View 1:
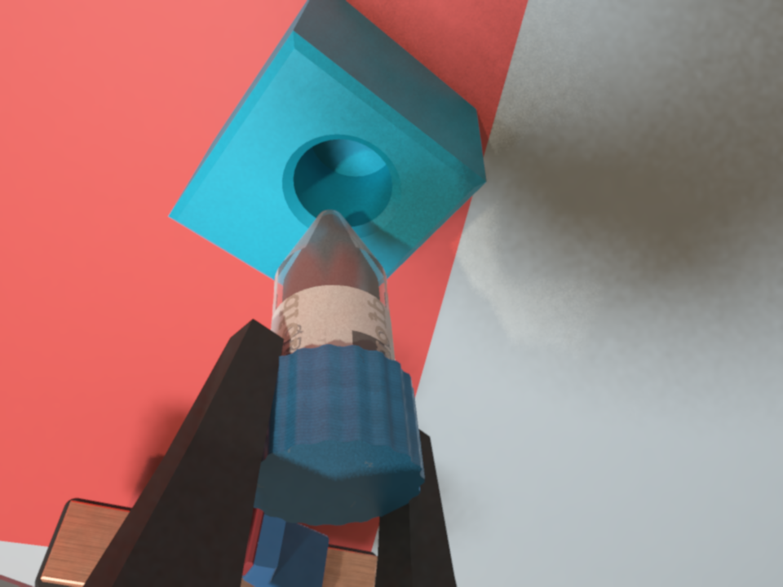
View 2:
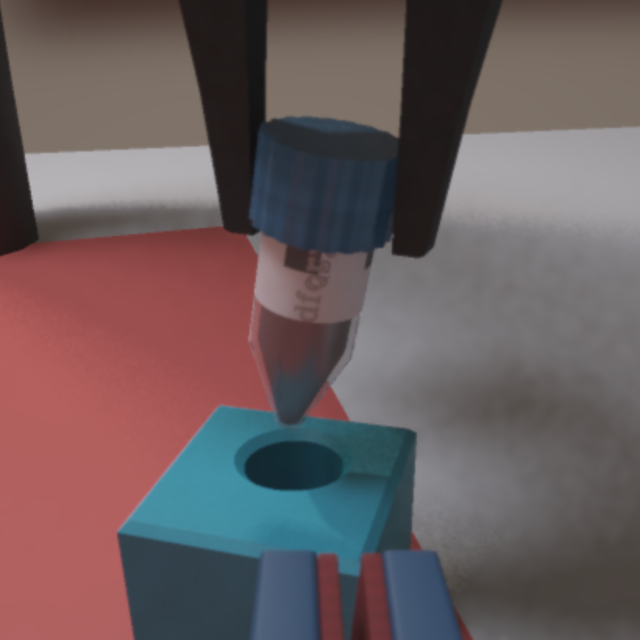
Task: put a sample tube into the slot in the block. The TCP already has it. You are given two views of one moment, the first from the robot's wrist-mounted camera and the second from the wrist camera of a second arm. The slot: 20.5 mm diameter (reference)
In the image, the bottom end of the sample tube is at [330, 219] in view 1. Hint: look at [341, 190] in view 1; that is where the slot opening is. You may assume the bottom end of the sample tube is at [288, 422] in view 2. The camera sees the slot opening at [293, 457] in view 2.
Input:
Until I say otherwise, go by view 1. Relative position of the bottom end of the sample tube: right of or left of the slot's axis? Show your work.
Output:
Leading end at [330, 219], slot at [341, 190]
Gap along the axis ≈ 9.2 mm
Pushed straight in, it lands at [335, 195]
Its miss has a component of 4.8 px left
Scale that way ≈ 4.92 px/mm
Offset = 4.8 / 4.92 = 1.0 mm
Final answer: Left

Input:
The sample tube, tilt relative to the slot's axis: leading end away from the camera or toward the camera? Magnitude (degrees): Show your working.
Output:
Leading end at [330, 219]
50 mm back along its center line: [333, 449]
If it were straight, that would be at [284, 422]
The difference has a component of 22.9 px away from the camera
At about 4.6 px/mm, that's 22.9 / 4.6 = 5.0 mm
Its rear end leans asin(5.0 / 50) = 6° that way, so its leading end points toward the camera
Final answer: Toward, 6°

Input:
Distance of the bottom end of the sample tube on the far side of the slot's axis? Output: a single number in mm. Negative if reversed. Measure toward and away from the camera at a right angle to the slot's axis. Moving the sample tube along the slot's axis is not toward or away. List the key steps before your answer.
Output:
View 1: leading end at [330, 219], slot at [341, 190]
View 2: leading end at [288, 422], slot at [293, 457]
Let g be the gap along the axis, d the offset away from view 1's camera, and s the offset to the right in view 1
s ≈ -1.0 mm
In view 1 it looks 6.0 mm out along the axis: 0.51 g + 0.86 d + 0.01 s = 6.0
In view 2 it looks 7.0 mm out along the axis: 0.85 g - 0.52 d + 0.06 s = 7.0
Solving: g = 9.2 mm, d = 1.5 mm
Final answer: +1.5
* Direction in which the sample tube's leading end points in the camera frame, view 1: [-0.08, -0.72, 0.68]
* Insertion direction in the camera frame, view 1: [0.04, -0.63, 0.78]
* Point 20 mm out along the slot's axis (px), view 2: [290, 369]
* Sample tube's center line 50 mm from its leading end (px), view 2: [329, 171]
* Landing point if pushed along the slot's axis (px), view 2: [289, 462]

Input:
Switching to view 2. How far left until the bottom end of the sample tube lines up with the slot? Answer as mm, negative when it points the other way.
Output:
-0.8

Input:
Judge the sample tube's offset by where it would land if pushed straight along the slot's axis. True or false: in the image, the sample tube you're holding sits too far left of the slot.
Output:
True
